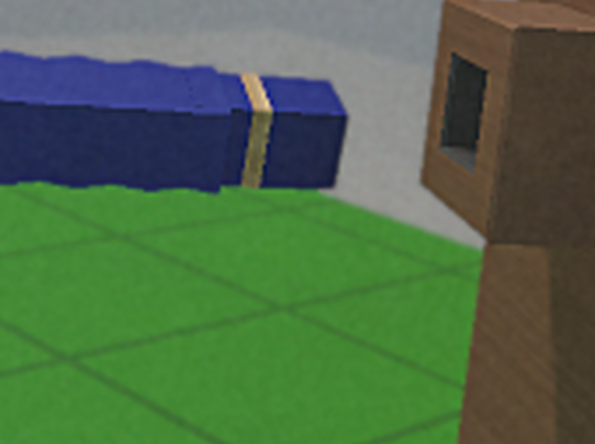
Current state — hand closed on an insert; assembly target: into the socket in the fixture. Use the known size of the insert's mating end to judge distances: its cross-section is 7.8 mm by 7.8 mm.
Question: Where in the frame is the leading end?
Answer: (333, 134)
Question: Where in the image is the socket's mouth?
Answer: (462, 112)
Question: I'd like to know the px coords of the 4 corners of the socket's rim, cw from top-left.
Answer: (452, 57), (485, 74), (472, 169), (441, 146)
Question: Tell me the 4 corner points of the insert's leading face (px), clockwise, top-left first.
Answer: (331, 79), (350, 115), (335, 191), (318, 152)
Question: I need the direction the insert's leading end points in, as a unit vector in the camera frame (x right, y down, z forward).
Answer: [0.96, 0.07, 0.28]
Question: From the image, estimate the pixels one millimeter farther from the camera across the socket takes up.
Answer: 4.0
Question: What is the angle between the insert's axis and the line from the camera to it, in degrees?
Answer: 74
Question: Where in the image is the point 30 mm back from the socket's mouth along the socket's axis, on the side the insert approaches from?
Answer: (130, 91)
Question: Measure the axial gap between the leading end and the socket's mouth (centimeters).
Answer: 0.98
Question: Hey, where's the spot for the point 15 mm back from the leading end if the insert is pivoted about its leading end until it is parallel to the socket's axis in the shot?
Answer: (174, 125)
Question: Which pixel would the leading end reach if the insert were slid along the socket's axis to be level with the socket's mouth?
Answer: (432, 140)
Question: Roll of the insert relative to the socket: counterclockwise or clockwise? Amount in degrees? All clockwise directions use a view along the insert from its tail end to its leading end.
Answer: 14 degrees clockwise
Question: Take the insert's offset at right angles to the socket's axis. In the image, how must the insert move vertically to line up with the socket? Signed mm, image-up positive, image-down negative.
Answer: +2.8 mm
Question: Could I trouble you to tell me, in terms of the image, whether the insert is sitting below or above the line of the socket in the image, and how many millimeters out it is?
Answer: Below, 2.8 mm
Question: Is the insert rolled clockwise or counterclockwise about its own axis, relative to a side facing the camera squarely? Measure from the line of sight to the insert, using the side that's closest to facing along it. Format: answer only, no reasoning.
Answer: clockwise
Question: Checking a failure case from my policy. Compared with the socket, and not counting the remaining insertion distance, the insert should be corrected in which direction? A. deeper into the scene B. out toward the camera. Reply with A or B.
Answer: B
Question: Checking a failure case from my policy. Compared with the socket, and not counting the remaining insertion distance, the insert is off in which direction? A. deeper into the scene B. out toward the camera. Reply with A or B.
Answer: A
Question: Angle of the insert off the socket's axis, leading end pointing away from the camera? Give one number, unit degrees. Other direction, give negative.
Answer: 0
